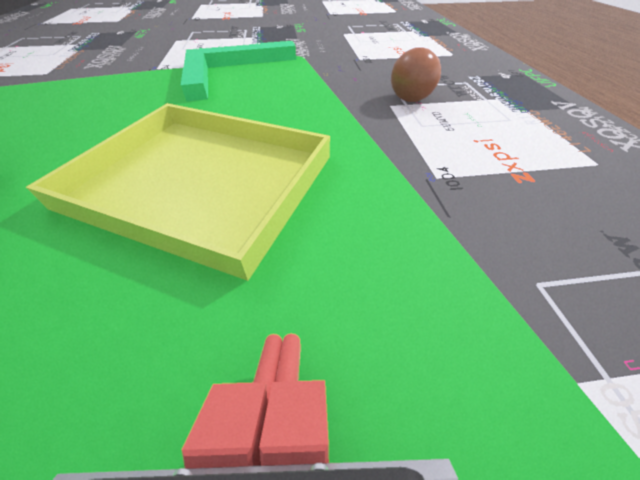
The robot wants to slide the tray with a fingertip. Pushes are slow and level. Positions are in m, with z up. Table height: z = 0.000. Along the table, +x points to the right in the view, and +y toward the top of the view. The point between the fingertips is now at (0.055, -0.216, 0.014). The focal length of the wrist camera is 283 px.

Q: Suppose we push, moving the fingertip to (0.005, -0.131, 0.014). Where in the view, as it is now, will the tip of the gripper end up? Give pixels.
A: (222, 224)

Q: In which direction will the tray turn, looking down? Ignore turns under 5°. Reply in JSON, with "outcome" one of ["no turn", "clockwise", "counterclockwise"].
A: {"outcome": "no turn"}

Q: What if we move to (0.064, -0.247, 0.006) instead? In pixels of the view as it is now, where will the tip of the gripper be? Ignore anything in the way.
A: (299, 417)

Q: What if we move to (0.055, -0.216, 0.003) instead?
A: (285, 350)

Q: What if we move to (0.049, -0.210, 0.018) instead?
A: (271, 330)

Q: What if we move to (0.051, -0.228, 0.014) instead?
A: (273, 368)
